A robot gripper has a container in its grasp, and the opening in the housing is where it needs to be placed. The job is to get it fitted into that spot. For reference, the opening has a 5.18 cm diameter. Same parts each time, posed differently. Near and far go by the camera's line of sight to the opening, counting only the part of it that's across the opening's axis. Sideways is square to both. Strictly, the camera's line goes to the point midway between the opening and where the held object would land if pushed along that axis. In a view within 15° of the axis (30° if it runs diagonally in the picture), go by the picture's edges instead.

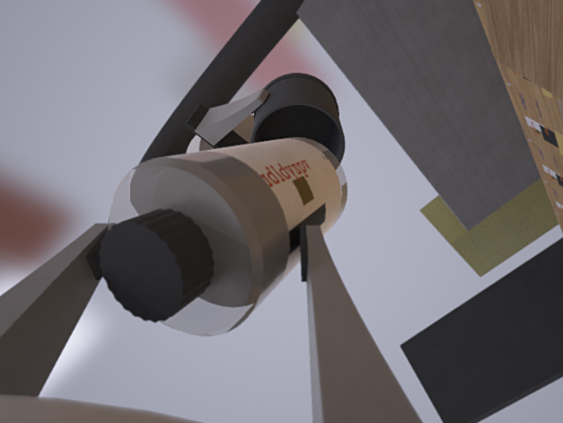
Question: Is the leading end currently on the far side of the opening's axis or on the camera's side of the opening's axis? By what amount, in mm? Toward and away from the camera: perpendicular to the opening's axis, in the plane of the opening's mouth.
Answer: Far side, 4 mm
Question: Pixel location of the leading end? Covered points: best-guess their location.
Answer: (298, 188)
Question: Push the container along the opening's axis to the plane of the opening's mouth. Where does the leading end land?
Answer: (297, 154)
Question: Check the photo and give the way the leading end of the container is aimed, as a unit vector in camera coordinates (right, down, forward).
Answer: [0.39, -0.26, 0.89]

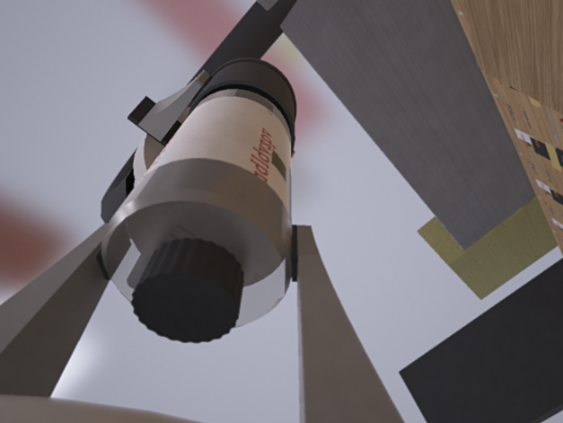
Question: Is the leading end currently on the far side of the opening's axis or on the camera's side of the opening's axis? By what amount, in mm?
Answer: 0 mm
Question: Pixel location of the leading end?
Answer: (239, 141)
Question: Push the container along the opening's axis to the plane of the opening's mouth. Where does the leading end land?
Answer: (240, 137)
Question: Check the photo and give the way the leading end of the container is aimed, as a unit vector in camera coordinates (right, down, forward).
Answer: [0.01, -0.56, 0.83]

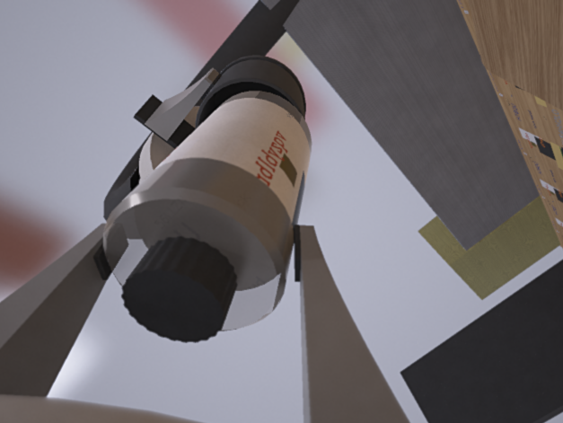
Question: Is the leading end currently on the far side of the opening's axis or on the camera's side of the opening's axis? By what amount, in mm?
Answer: Far side, 1 mm
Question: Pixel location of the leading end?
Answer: (260, 143)
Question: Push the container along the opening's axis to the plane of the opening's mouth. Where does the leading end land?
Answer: (261, 140)
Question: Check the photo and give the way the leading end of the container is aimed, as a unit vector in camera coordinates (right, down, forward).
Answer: [0.14, -0.55, 0.82]

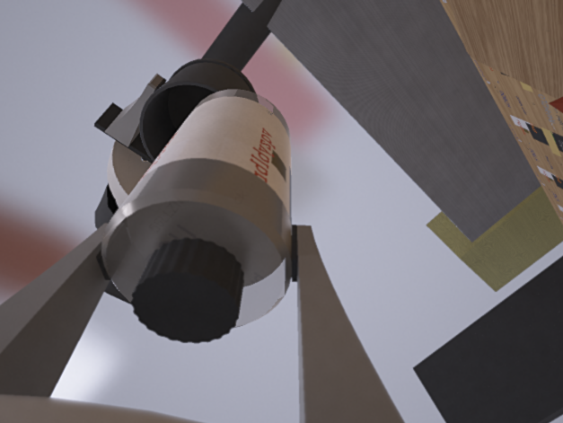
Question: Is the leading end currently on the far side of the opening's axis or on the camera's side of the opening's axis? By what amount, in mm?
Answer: Camera's side, 11 mm
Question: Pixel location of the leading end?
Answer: (239, 141)
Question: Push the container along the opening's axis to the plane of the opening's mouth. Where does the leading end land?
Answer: (240, 137)
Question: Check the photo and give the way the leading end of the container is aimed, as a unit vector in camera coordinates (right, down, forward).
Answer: [0.01, -0.56, 0.83]

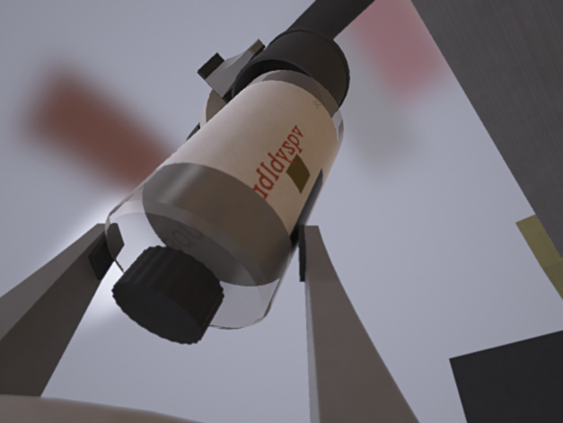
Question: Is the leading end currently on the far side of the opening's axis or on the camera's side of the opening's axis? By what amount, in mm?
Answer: Camera's side, 13 mm
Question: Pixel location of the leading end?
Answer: (290, 124)
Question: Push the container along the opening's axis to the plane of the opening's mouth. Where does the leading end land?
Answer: (305, 103)
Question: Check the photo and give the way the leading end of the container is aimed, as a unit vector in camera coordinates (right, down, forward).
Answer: [0.33, -0.64, 0.70]

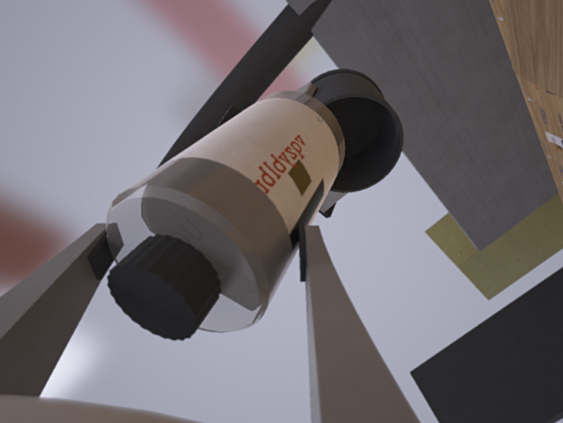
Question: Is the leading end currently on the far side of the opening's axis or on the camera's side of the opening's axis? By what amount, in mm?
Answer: Camera's side, 14 mm
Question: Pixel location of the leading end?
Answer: (293, 144)
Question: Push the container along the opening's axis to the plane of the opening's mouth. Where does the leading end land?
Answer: (293, 134)
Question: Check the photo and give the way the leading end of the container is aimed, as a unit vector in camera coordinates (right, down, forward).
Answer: [0.35, -0.53, 0.77]

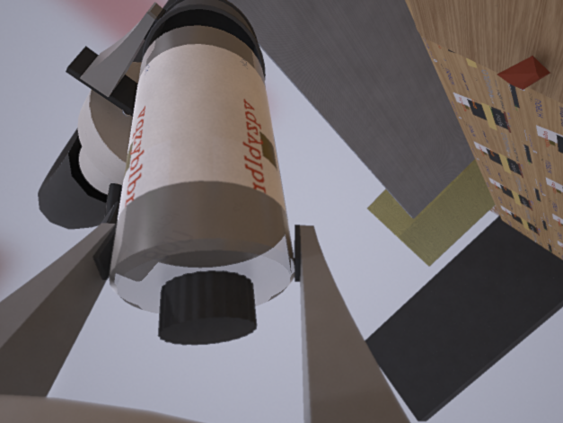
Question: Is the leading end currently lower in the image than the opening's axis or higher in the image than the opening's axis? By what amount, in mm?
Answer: 0 mm
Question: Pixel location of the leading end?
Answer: (204, 82)
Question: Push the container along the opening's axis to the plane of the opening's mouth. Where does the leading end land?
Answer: (205, 75)
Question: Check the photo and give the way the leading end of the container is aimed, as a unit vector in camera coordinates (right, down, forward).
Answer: [-0.14, -0.83, 0.54]

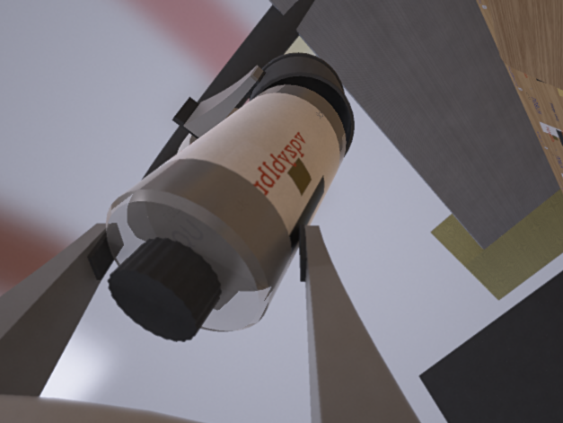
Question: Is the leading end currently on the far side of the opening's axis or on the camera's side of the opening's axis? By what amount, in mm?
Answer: Far side, 1 mm
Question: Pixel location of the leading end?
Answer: (294, 138)
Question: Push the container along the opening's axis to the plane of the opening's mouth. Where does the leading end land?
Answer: (293, 132)
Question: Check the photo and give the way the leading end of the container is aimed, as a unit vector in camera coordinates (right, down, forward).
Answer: [0.35, -0.56, 0.75]
